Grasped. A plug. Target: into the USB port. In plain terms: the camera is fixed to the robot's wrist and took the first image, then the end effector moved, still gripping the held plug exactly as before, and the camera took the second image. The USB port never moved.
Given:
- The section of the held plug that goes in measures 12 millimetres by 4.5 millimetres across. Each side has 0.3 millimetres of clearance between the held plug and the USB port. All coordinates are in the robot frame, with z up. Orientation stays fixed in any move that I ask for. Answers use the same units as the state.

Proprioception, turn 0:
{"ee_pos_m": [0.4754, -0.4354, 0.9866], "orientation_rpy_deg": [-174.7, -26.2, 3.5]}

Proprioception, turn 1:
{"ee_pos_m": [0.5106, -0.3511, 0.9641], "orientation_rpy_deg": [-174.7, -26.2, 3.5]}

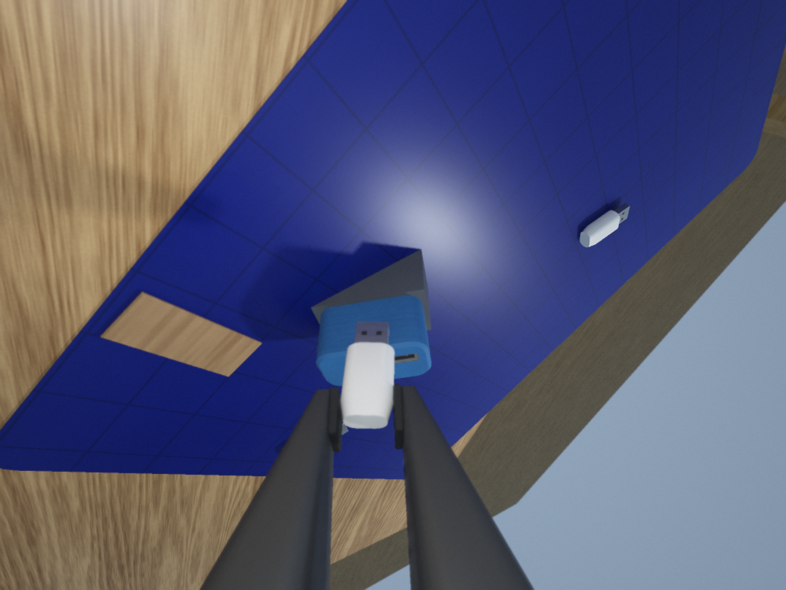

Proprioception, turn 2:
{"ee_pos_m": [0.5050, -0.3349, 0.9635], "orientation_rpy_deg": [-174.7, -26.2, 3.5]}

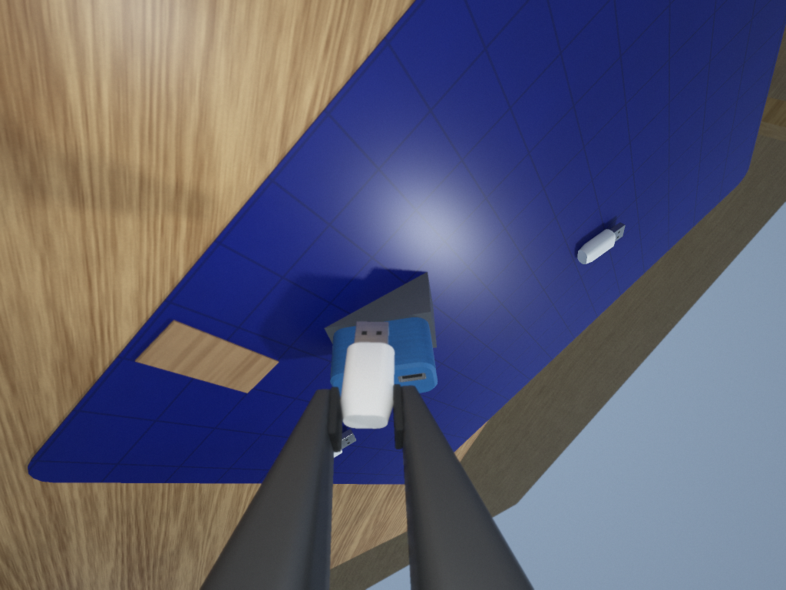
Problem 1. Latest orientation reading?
[-174.7, -26.2, 3.5]
